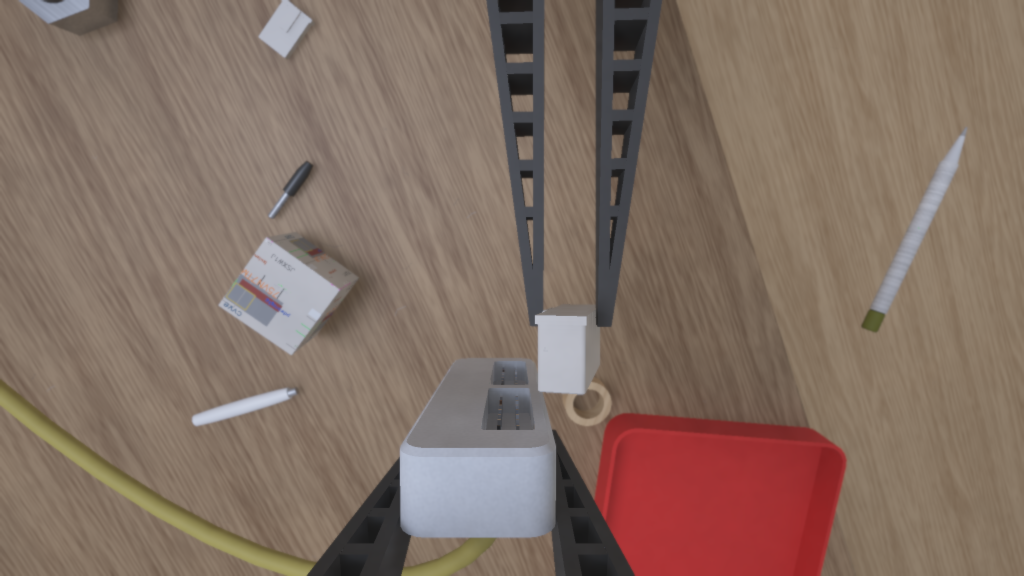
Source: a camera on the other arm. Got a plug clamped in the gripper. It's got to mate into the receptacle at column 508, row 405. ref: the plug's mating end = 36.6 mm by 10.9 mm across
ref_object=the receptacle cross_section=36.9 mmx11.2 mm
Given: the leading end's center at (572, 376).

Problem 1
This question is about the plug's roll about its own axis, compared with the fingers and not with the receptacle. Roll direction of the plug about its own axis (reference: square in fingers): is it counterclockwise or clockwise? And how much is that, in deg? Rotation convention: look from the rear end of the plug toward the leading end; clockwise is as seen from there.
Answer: clockwise, 11 deg
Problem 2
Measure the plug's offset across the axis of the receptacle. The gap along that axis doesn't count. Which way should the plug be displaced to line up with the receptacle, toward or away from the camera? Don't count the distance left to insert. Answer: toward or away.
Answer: toward
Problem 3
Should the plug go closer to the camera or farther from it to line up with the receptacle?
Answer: Closer
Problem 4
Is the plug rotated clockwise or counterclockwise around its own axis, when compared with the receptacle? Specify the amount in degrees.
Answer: clockwise, 15 deg
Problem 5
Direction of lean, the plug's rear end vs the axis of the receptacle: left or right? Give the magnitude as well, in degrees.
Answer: 0 deg
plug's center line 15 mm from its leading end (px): (572, 318)
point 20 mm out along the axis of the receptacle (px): (508, 322)
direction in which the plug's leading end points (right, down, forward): [0.00, 1.00, 0.04]
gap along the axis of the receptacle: 4.9 mm
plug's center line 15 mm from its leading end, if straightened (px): (572, 318)
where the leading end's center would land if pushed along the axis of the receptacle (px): (572, 395)
